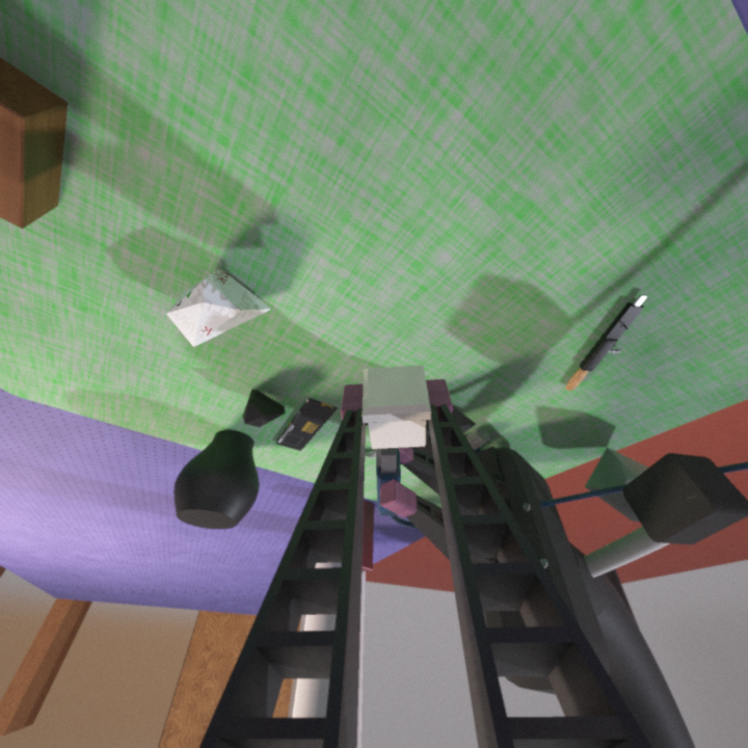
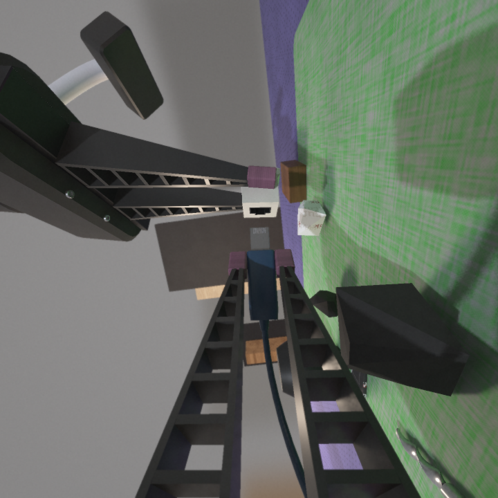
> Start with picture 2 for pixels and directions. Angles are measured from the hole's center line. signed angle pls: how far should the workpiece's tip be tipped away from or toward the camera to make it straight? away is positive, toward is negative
+4°
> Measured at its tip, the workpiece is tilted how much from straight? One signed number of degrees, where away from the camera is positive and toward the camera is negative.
-4°
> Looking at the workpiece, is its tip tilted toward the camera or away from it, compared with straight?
toward
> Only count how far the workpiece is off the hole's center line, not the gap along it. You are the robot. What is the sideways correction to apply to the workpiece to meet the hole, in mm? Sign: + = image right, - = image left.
+0.9 mm
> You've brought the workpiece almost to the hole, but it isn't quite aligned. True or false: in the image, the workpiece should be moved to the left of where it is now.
False
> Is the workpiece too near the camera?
No
